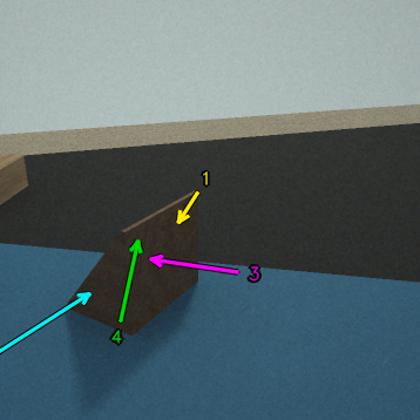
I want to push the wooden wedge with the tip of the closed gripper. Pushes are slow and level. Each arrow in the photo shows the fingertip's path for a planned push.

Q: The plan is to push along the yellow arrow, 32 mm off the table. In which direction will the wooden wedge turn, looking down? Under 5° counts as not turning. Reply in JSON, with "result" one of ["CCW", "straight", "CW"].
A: {"result": "CW"}
